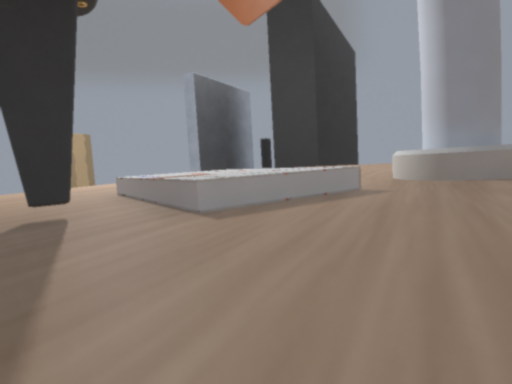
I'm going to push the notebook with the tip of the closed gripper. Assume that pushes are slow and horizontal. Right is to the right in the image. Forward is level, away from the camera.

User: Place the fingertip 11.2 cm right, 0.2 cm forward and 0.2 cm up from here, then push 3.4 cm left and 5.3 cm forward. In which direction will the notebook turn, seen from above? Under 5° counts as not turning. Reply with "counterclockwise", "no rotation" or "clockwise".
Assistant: no rotation
